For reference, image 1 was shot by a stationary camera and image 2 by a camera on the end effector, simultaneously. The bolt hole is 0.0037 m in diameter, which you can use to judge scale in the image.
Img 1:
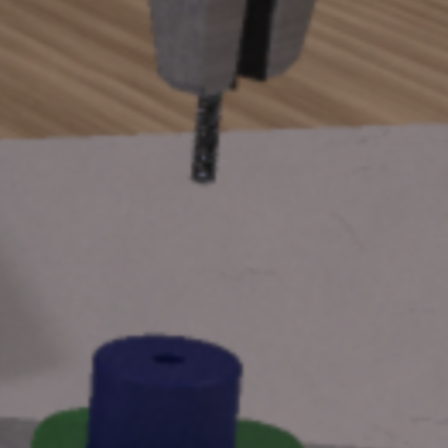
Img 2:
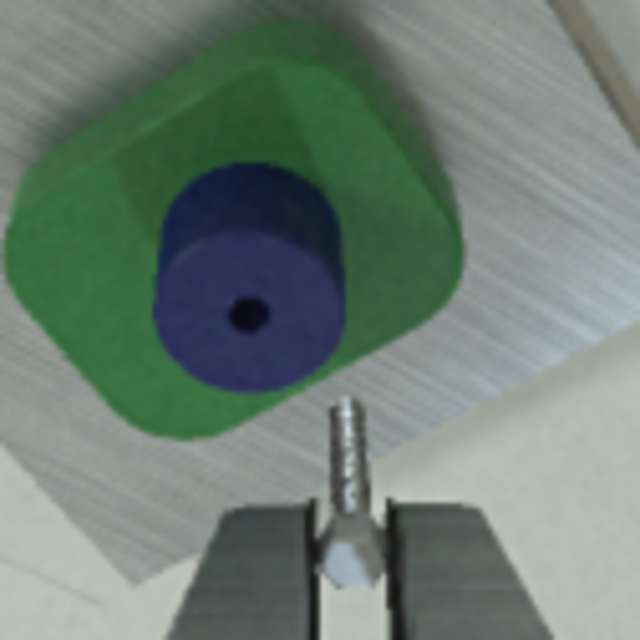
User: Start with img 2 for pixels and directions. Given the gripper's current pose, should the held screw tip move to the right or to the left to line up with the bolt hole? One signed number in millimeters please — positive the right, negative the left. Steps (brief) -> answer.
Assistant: Tip at (346, 411), bolt hole at (249, 316)
Gap along the axis ≈ 18.7 mm
Pushed straight in, it lands at (341, 288)
Its miss has a component of 92.0 px to the right
Scale that way ≈ 11.46 px/mm
Offset = 92.0 / 11.46 = 8.0 mm
Answer: -8.0
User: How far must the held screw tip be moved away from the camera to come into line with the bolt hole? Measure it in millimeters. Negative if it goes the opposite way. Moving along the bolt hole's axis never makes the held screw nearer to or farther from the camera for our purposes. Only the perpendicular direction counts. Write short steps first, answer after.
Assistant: Img 2: tip at (346, 411), bolt hole at (249, 316)
Img 1: tip at (202, 181), bolt hole at (167, 358)
Let g be the gap along the axis, d the offset away from img 2's camera, and s the offset to the right in img 2
s ≈ 8.0 mm
In img 2 it looks 7.3 mm out along the axis: 0.53 g + 0.85 d - 0.04 s = 7.3
In img 1 it looks 20.3 mm out along the axis: 0.95 g - 0.19 d + 0.27 s = 20.3
Solving: g = 18.6 mm, d = -2.6 mm
Answer: +2.6
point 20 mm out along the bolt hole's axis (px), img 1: (181, 188)
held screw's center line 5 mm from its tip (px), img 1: (206, 138)
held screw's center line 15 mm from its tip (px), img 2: (352, 527)
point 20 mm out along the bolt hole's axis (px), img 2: (246, 449)
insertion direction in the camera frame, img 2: [0.01, -0.62, 0.79]
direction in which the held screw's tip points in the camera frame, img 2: [0.01, -0.62, 0.79]
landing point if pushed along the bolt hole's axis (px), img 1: (189, 336)
